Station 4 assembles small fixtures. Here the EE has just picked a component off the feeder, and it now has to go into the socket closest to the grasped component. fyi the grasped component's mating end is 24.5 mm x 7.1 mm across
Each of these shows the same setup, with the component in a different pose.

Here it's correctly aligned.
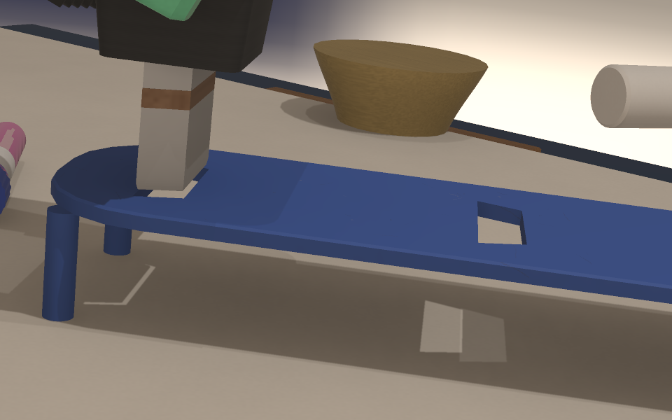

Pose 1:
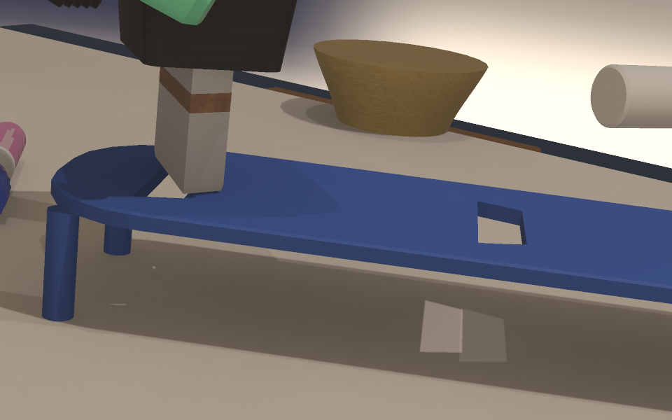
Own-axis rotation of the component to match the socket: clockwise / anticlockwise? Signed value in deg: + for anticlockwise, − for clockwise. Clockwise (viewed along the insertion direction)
-25

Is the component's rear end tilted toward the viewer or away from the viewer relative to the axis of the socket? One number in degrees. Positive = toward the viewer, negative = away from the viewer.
0

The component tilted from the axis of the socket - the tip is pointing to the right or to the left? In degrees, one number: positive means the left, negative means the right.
0

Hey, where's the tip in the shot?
(188, 174)

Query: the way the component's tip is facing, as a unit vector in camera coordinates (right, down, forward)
[-0.11, 0.96, 0.27]

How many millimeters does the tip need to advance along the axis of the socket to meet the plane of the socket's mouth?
0.4 mm

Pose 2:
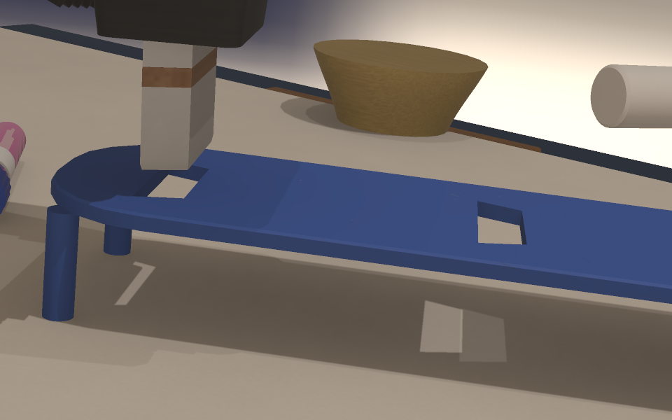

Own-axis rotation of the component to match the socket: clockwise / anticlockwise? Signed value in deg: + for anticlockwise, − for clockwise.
0

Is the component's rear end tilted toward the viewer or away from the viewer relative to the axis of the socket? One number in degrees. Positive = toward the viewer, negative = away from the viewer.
1

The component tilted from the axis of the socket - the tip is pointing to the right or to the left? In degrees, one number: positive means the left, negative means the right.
-2

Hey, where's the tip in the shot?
(179, 153)

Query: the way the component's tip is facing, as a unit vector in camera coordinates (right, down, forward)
[-0.07, 0.95, 0.30]

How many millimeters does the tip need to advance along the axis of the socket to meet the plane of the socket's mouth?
5.2 mm

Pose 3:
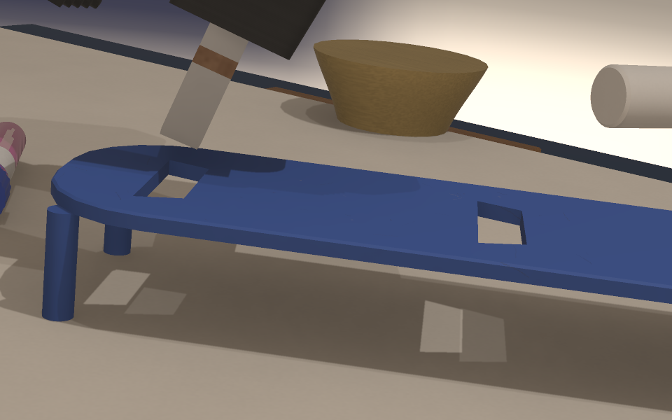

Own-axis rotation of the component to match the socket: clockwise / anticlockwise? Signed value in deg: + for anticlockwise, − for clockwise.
-8

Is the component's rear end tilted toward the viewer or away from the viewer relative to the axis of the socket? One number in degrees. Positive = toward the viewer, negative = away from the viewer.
-7

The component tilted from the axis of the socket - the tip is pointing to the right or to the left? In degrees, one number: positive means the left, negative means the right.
20

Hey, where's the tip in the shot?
(181, 136)

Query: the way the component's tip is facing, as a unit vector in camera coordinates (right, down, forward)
[-0.43, 0.90, 0.09]

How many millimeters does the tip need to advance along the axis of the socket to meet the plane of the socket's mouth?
3.9 mm

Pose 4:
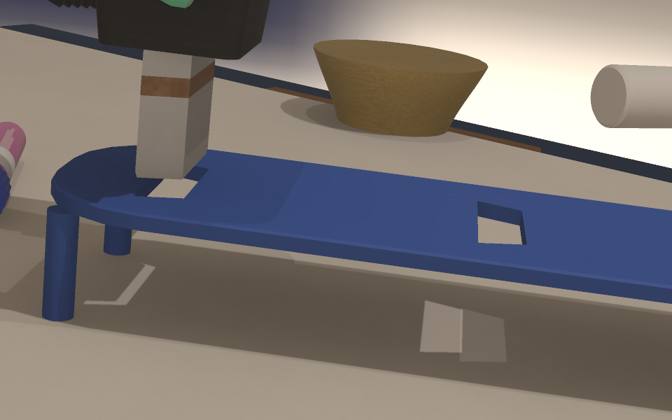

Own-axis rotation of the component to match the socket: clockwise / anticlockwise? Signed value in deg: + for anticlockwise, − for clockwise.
0

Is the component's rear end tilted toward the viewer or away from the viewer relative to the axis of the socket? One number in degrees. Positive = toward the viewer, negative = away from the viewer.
0

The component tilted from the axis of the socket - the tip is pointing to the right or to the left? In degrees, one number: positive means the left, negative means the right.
0

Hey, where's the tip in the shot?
(174, 163)

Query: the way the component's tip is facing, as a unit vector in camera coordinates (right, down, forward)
[-0.11, 0.96, 0.27]

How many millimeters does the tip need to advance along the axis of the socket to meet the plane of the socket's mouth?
2.8 mm

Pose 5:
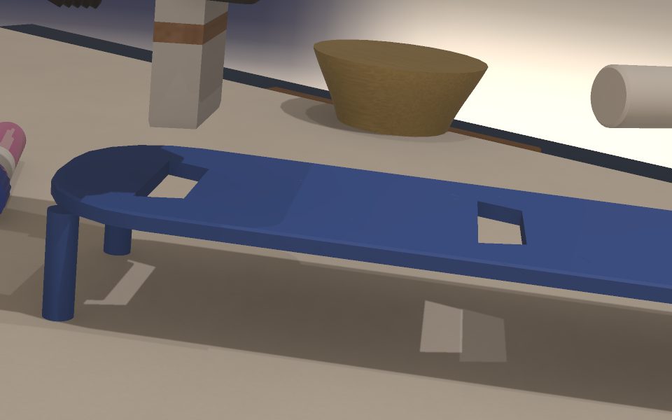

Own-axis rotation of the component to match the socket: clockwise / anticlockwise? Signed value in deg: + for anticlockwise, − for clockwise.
0

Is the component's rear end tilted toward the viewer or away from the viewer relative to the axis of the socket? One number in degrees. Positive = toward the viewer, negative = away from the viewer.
0

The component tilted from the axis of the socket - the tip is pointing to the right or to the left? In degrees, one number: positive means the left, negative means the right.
-1

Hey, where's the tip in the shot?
(187, 115)

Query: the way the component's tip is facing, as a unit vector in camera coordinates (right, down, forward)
[-0.10, 0.96, 0.27]

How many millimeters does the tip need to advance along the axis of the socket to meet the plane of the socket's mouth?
11.5 mm

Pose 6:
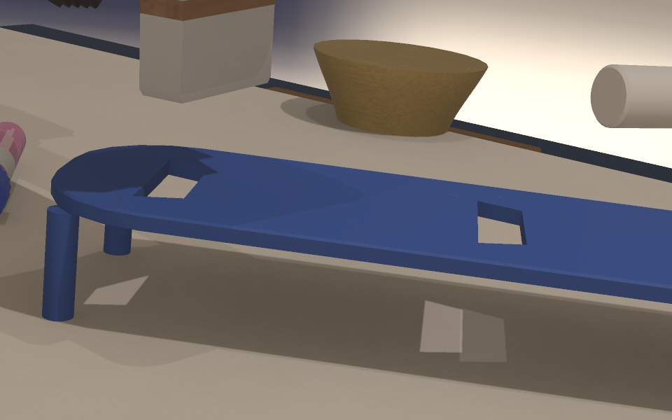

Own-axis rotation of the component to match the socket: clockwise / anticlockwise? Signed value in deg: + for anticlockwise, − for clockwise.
36

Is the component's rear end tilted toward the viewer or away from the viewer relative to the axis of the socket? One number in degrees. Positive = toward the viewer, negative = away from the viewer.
7

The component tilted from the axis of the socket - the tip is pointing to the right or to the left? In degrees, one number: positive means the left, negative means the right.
-3

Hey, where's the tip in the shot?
(212, 87)

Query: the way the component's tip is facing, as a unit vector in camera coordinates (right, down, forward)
[-0.07, 0.92, 0.39]

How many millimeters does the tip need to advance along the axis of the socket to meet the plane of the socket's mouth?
16.3 mm

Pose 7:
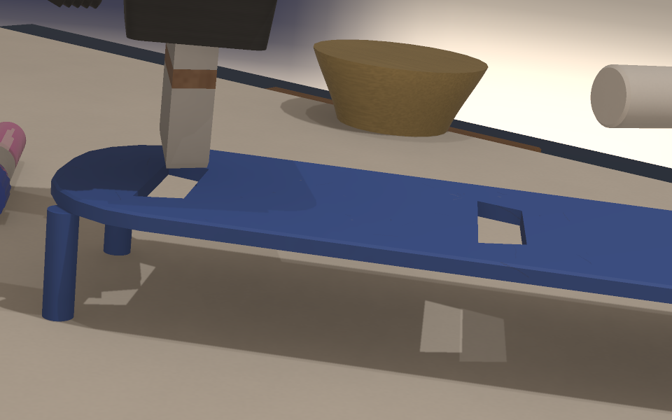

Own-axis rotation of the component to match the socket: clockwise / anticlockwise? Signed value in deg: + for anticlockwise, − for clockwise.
-16

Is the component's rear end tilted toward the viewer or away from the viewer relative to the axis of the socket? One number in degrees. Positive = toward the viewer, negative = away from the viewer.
0

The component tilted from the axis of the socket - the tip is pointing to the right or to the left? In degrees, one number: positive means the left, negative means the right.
0

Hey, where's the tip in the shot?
(182, 151)

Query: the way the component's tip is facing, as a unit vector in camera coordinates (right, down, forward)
[-0.11, 0.95, 0.28]

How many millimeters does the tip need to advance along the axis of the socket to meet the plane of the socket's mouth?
3.5 mm
